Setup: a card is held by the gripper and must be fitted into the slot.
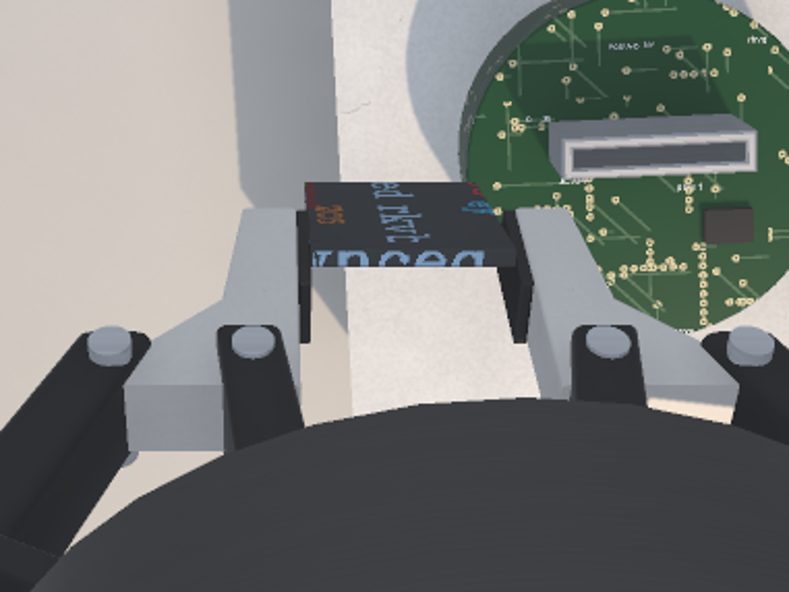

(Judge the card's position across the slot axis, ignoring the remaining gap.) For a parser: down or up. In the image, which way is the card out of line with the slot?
down
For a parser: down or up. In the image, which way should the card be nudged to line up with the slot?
up
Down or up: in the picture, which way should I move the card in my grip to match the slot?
up
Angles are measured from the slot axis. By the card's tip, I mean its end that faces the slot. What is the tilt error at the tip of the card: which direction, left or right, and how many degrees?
Left, 3°
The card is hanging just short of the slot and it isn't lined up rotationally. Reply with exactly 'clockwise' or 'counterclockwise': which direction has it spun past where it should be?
clockwise
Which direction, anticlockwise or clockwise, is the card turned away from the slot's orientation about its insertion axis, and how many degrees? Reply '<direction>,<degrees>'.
clockwise,3
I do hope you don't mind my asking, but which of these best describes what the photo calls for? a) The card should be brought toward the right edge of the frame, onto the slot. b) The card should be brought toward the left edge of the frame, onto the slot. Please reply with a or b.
a
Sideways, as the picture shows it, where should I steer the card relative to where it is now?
Further right
